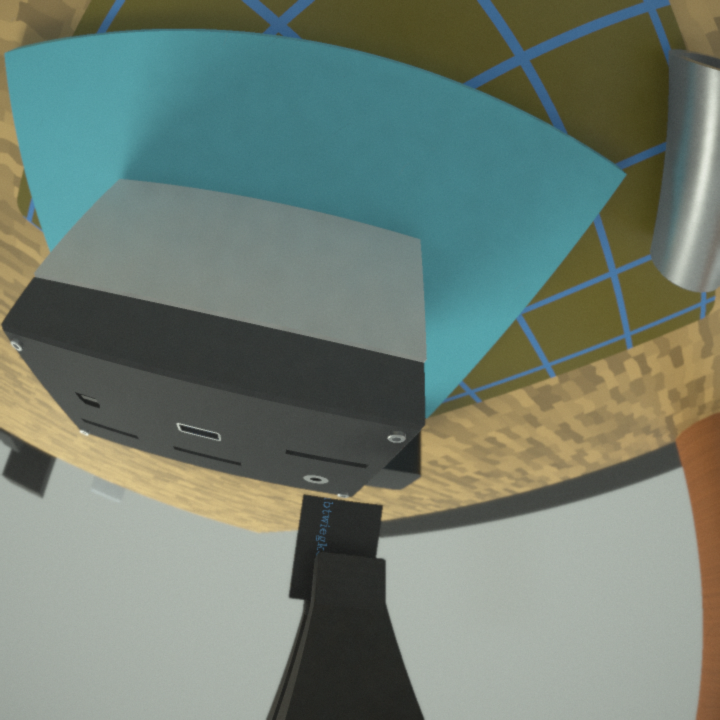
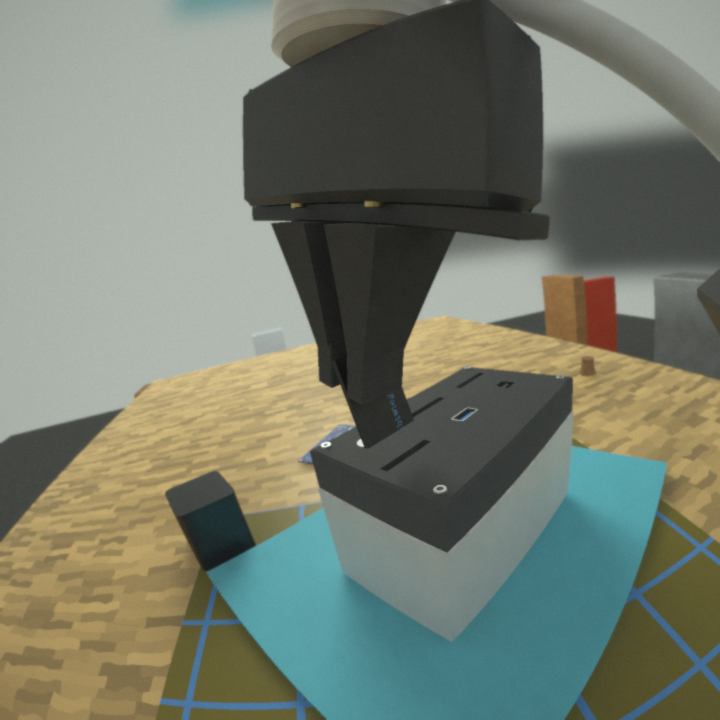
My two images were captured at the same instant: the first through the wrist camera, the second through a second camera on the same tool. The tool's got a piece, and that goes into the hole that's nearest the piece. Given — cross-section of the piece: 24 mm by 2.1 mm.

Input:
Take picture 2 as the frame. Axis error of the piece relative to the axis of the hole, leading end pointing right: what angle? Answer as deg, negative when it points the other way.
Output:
11

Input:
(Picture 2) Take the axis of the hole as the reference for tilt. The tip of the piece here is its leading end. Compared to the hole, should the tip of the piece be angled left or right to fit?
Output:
Left.

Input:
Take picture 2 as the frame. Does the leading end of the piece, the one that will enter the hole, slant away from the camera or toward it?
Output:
toward

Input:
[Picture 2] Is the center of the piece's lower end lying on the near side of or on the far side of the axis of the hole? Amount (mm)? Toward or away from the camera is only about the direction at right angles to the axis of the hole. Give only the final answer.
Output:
near side, 4.3 mm

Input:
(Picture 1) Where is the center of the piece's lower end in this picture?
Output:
(343, 500)

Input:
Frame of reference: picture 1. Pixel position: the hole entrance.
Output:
(327, 459)

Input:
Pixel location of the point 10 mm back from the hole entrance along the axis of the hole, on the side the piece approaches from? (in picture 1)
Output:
(323, 490)

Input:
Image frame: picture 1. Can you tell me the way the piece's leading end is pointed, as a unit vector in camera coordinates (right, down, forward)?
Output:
[0.13, -0.92, 0.36]

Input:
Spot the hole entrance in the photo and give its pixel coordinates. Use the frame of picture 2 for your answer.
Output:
(406, 454)

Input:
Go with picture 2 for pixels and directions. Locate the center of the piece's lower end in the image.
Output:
(390, 434)

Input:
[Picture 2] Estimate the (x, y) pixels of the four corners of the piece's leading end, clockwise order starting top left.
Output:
(364, 448), (410, 420), (414, 420), (368, 448)

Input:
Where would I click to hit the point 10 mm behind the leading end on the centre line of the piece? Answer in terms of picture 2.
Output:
(381, 408)

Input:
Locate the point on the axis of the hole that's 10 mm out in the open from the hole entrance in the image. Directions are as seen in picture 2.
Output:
(403, 431)

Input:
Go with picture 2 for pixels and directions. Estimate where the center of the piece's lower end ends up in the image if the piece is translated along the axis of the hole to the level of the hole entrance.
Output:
(395, 462)

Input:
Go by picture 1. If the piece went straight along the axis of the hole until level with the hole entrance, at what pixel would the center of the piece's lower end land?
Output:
(347, 463)

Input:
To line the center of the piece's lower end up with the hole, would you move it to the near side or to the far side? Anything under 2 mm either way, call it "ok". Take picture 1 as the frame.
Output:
ok

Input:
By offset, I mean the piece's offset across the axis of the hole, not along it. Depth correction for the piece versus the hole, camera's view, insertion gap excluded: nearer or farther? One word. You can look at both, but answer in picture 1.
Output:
nearer
